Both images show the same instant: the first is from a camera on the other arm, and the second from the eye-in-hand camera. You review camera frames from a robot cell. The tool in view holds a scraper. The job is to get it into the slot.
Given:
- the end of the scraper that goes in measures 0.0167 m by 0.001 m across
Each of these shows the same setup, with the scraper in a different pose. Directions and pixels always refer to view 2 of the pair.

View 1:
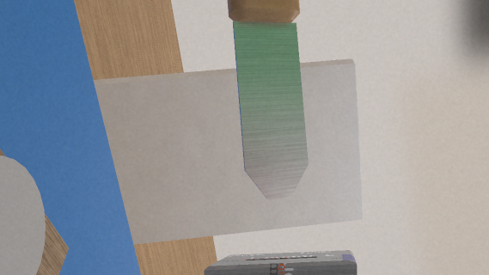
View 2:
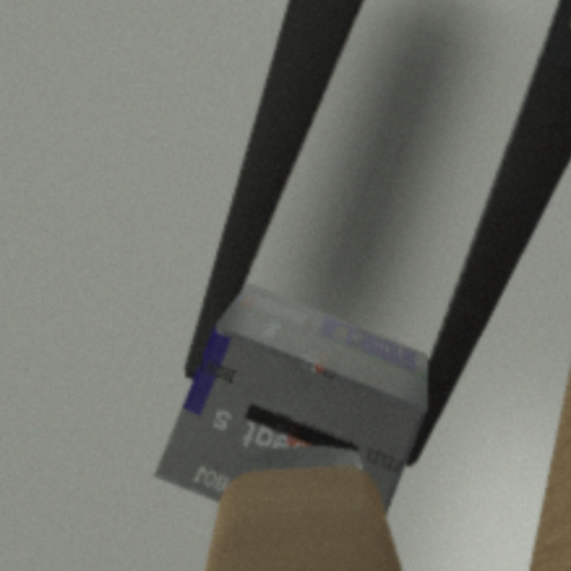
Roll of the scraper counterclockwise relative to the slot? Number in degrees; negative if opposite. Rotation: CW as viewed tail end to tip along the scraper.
+23
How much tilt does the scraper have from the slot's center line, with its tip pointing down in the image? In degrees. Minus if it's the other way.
+5
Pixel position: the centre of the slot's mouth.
(301,432)
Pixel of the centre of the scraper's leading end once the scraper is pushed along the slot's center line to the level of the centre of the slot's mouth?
(305,421)

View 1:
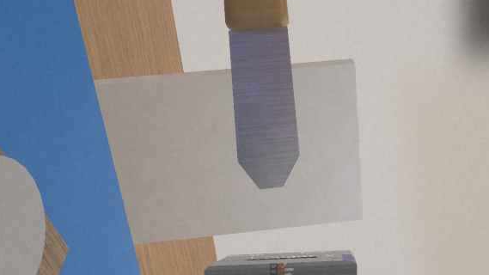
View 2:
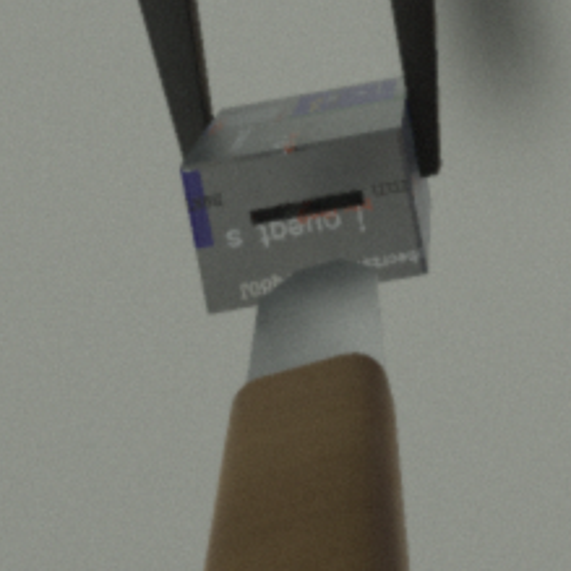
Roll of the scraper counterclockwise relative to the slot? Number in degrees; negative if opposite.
+4
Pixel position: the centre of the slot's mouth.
(307,207)
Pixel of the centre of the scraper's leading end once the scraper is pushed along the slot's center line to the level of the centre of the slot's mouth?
(329,228)
